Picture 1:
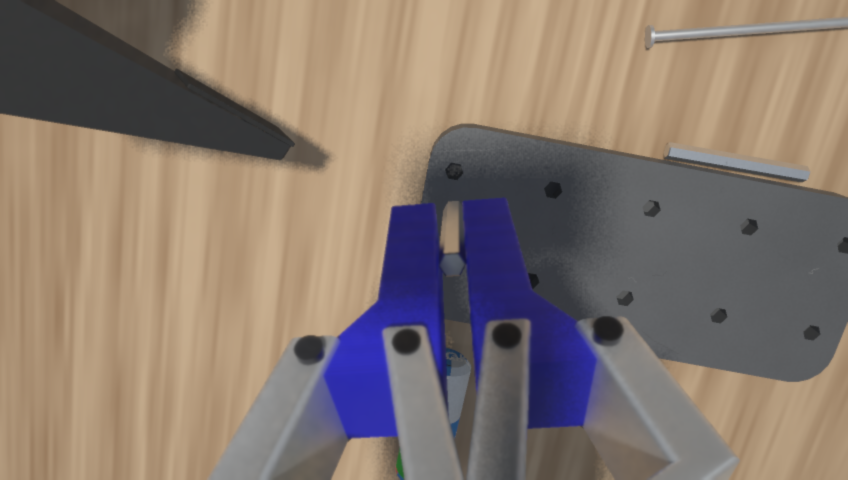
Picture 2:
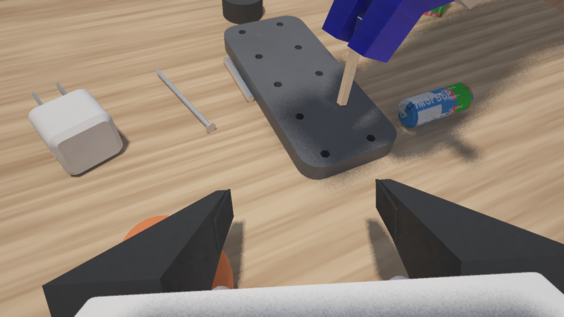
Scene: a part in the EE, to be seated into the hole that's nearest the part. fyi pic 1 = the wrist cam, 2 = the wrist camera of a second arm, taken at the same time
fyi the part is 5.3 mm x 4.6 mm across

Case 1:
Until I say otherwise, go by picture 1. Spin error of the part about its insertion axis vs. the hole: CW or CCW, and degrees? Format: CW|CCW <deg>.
CCW 15
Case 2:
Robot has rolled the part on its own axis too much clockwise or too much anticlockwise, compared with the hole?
anticlockwise
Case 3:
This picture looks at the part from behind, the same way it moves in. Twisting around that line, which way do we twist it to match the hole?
Clockwise.
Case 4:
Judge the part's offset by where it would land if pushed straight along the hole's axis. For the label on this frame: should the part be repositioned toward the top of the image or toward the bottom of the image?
Top
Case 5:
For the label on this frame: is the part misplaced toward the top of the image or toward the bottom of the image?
Bottom
